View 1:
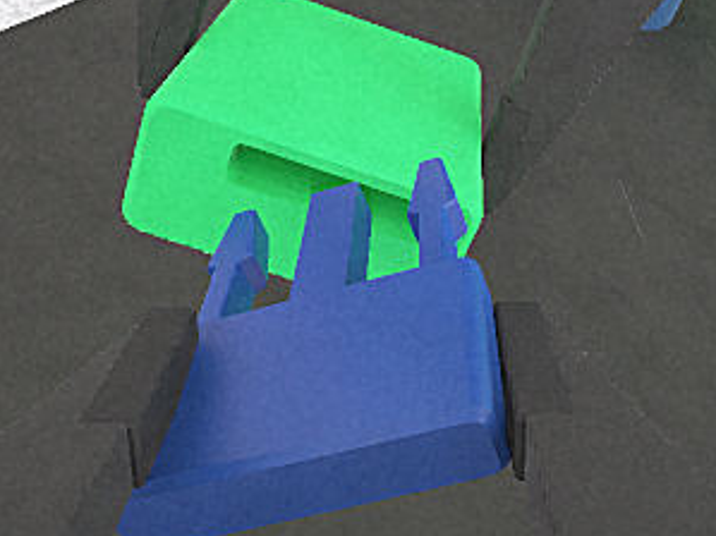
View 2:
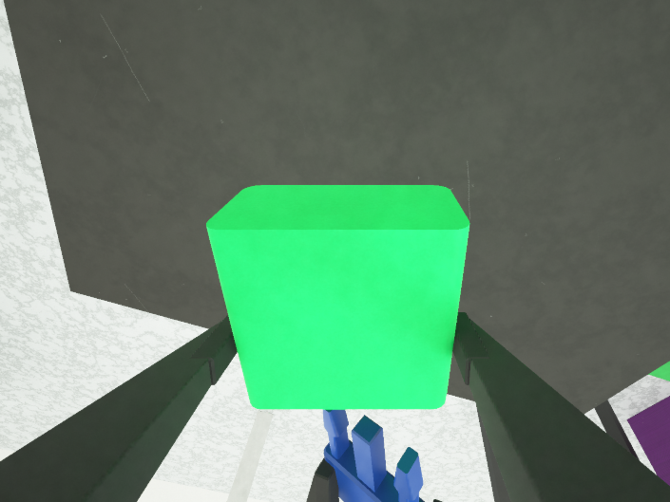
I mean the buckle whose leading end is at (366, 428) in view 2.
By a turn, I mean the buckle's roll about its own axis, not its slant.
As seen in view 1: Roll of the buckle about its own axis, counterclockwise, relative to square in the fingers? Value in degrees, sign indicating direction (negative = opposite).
17
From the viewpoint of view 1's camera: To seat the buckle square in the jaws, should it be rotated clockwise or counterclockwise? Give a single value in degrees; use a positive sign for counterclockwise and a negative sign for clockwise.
-17
